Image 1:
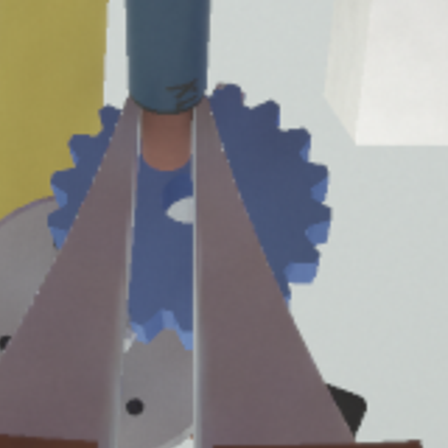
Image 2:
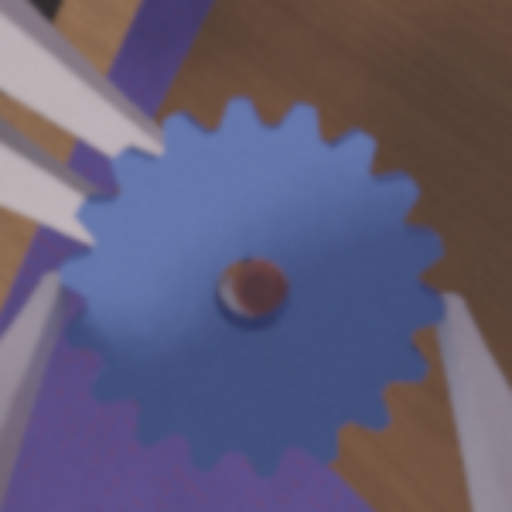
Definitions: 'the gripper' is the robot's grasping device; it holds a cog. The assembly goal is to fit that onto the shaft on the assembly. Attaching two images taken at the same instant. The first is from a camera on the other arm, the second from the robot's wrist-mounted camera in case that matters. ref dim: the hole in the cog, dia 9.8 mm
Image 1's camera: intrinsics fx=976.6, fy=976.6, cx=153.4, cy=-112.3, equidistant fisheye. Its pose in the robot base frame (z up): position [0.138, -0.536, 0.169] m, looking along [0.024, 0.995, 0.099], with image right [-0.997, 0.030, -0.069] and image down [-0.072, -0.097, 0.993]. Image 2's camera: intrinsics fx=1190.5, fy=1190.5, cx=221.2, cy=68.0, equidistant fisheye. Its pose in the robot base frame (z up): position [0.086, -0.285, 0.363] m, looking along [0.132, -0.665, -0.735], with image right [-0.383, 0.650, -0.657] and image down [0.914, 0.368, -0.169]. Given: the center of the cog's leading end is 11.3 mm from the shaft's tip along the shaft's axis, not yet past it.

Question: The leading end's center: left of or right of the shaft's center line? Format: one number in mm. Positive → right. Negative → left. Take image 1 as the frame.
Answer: 4.0
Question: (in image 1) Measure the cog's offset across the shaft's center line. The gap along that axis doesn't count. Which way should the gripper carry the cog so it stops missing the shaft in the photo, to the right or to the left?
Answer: It should carry it to the left.
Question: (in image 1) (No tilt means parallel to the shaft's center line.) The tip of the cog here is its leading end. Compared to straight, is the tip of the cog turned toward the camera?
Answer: Yes
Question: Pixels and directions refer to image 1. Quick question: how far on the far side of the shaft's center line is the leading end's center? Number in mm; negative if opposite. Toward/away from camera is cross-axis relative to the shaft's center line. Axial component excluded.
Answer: -0.2
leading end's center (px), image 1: [188, 197]
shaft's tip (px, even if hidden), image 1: [166, 156]
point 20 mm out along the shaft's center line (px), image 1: [165, 223]
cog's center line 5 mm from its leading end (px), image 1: [190, 209]
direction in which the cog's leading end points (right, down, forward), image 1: [-0.08, -0.70, -0.71]
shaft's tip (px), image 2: [257, 291]
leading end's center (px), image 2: [253, 280]
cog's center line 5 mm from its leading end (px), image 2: [253, 287]
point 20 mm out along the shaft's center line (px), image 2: [228, 319]
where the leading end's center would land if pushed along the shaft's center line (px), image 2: [268, 267]
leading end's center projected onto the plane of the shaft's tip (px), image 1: [190, 158]
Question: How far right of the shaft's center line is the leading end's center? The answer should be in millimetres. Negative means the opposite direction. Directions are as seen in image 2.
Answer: 1.6
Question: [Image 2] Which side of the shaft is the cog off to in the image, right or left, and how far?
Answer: Right, 1.6 mm
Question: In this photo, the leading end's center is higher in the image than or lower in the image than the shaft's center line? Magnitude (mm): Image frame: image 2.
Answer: 3.7 mm higher
